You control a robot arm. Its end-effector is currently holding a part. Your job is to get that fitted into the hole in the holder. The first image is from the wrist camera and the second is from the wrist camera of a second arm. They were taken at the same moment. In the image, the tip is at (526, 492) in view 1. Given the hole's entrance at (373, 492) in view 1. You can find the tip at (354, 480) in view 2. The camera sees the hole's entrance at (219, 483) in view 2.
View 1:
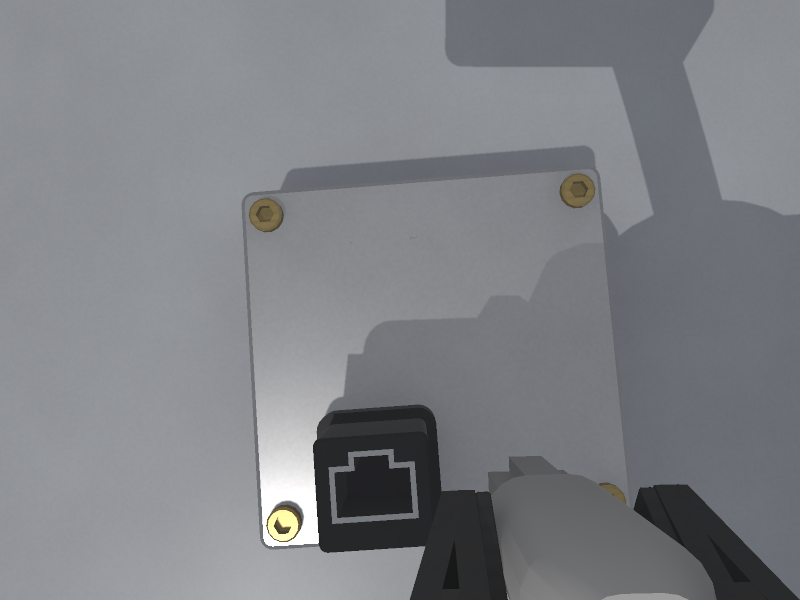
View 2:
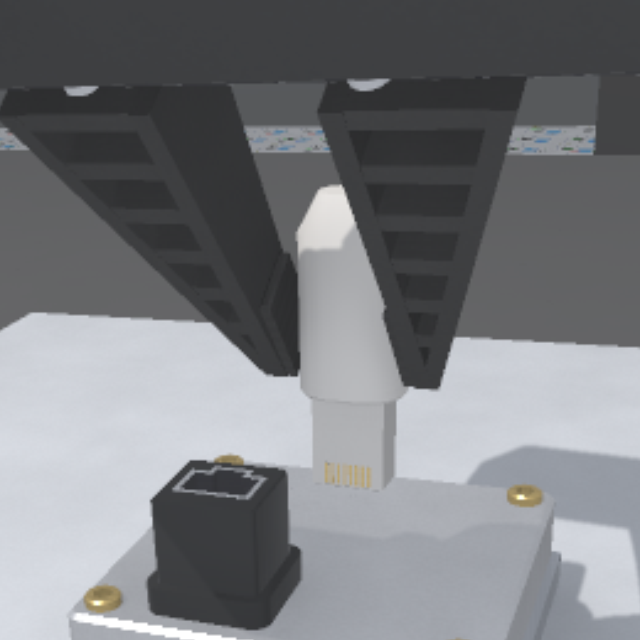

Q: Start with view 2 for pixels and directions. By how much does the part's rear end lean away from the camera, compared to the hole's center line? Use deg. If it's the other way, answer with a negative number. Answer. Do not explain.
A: 1

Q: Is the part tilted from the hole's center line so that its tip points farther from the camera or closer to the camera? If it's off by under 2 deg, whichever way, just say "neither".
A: neither

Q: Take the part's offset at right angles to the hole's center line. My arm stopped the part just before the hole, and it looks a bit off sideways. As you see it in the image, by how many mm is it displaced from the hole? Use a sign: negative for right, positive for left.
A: -22.3 mm

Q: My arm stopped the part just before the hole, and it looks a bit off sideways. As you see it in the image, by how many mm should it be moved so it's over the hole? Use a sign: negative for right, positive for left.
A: +22.3 mm

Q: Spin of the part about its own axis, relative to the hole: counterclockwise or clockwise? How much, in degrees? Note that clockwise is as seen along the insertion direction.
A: 2 deg clockwise

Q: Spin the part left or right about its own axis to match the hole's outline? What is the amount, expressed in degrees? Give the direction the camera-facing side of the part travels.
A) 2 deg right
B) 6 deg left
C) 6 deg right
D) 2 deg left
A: A

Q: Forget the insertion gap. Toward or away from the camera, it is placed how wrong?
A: Too much toward the camera

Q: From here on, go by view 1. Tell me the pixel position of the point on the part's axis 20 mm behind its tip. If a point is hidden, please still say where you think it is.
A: (558, 533)

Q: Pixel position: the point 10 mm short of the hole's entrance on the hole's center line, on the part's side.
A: (368, 510)

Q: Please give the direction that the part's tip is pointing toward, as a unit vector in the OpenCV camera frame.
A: [0.02, 0.08, 1.00]

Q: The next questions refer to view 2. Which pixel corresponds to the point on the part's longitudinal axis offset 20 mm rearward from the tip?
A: (353, 361)

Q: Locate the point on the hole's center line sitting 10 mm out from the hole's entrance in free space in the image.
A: (216, 429)

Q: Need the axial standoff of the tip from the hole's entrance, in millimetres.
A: 3.7

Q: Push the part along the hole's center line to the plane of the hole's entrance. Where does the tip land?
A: (354, 500)

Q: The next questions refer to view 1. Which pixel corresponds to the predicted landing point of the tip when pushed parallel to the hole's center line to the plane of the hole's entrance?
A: (521, 486)

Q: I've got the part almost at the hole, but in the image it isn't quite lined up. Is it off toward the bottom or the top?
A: top

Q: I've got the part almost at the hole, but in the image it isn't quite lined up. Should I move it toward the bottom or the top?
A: bottom
